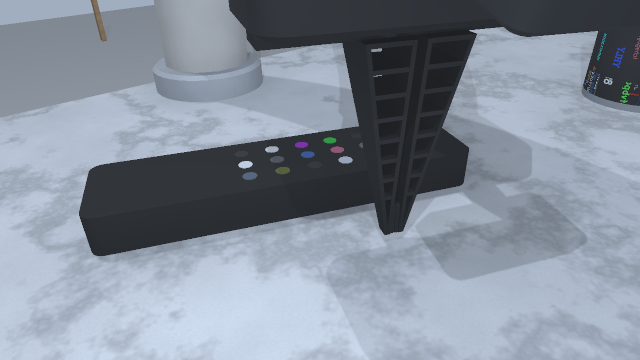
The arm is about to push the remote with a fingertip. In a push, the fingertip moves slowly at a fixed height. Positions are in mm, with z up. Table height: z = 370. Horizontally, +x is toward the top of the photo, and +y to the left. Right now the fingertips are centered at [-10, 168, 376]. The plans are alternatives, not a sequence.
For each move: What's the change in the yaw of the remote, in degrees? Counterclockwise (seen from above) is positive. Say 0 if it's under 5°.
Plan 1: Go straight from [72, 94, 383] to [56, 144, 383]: 0
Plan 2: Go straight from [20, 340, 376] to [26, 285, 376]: 0
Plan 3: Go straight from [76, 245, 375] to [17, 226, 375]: 20
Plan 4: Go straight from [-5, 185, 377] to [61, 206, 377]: 29
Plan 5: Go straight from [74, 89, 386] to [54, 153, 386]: 0
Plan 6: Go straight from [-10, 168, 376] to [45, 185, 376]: 16
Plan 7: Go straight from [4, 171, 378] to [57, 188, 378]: 23
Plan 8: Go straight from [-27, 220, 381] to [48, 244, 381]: -28
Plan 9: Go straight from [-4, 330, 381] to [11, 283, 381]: 0
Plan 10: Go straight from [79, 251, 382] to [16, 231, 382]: 22
